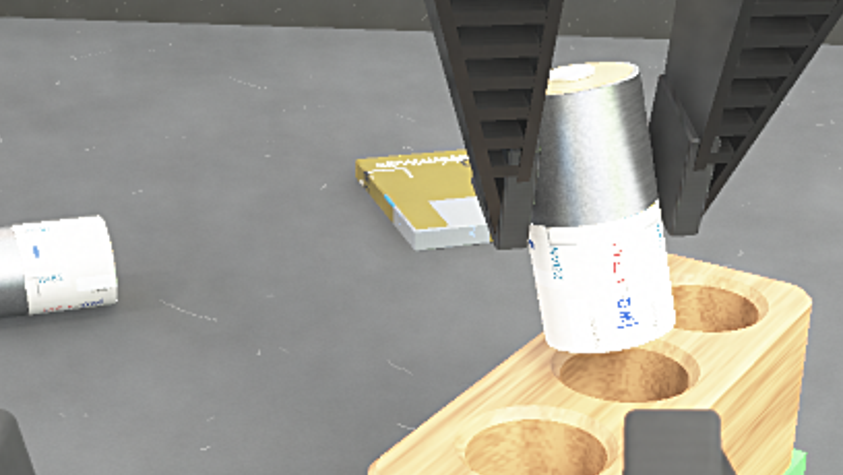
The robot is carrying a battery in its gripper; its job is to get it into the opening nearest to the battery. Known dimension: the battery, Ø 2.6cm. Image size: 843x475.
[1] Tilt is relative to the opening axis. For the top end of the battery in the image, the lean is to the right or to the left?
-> left

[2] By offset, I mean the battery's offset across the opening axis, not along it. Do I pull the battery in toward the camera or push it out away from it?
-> Push it out away from the camera, 2 mm.

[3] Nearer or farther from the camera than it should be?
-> nearer

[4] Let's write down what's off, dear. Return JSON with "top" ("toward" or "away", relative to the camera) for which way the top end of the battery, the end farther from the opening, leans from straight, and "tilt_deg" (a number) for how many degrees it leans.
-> {"top": "away", "tilt_deg": 6}

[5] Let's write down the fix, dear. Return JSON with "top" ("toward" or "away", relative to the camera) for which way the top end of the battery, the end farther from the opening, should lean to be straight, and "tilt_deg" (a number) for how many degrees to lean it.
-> {"top": "toward", "tilt_deg": 6}

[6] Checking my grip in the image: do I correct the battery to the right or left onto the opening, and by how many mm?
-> Right, 3 mm
